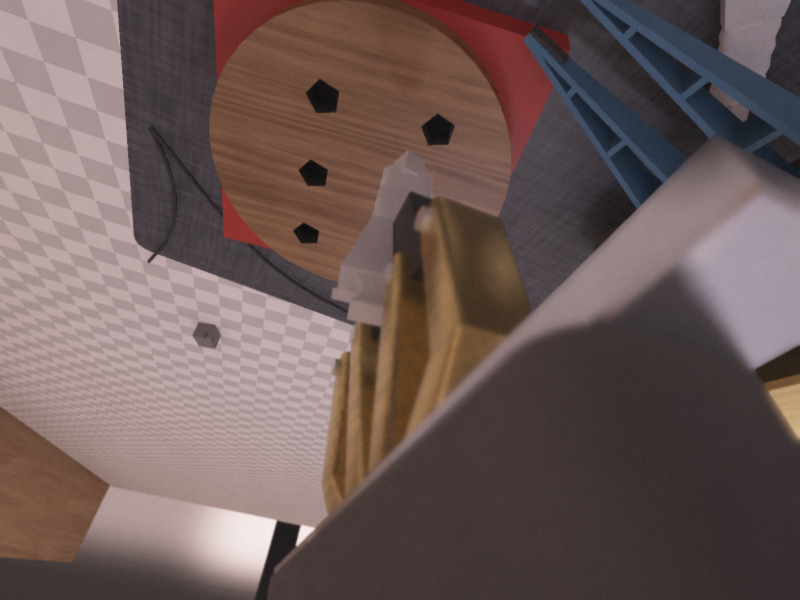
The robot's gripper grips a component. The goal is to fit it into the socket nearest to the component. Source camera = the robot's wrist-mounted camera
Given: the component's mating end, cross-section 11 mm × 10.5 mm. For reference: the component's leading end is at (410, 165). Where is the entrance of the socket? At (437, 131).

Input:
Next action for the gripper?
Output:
Swing the component's back end 3.4° farther from the camera, pivoting on its tip. Turn it 2.3° clockwise, as seen from its back end. Move the component 8 mm right and 3 mm closer to the camera. Then guide it straight in.

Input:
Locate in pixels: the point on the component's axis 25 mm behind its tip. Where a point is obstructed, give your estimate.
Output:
(404, 200)

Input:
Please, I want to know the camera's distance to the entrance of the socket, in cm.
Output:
18.2 cm

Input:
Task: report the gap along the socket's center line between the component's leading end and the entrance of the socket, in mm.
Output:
24 mm

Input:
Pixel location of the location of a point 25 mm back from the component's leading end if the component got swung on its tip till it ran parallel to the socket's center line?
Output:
(403, 204)

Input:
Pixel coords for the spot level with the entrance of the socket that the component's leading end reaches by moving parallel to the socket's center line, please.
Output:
(415, 135)
